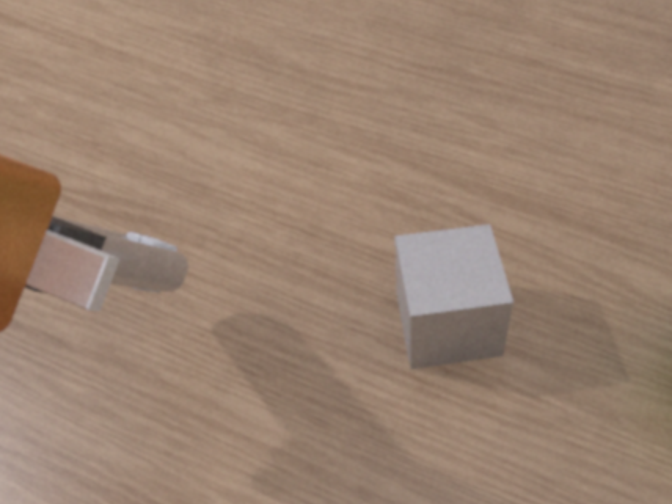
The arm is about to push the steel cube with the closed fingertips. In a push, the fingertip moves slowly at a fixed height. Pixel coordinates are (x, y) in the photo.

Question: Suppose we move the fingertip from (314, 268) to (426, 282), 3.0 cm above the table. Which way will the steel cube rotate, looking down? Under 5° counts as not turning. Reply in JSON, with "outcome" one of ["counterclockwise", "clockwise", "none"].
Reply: {"outcome": "none"}
